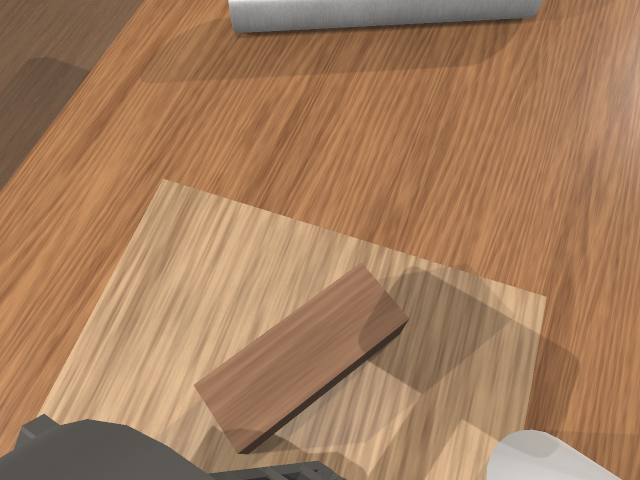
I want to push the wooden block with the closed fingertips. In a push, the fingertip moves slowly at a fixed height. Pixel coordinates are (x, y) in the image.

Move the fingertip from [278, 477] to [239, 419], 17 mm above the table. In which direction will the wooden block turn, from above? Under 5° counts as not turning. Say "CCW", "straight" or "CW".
CW
